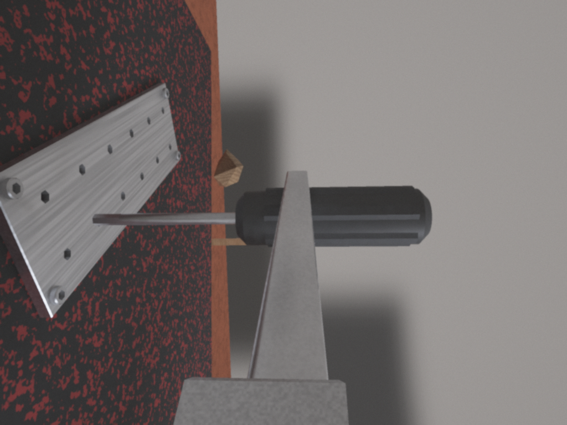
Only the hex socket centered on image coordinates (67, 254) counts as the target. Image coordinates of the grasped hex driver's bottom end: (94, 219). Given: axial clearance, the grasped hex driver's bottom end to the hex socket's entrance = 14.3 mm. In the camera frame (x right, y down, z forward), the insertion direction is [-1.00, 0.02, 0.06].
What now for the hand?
Twist the grasped hex driver 12 deg clockwise, as seen from its rear end. Move the grasped hex driver 12.5 mm toward the bottom of the picture and 6.6 mm away from the viewer. Then guide it straight in.

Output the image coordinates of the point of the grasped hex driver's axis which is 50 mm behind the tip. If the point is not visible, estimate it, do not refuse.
(233, 218)

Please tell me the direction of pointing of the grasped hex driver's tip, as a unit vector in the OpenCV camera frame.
[-1.00, 0.01, 0.06]

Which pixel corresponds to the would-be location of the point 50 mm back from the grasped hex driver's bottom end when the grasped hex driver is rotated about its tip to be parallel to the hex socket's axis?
(232, 217)

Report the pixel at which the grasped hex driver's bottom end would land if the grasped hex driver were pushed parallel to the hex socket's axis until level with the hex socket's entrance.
(56, 220)

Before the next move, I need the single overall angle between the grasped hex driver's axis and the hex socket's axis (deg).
0 deg
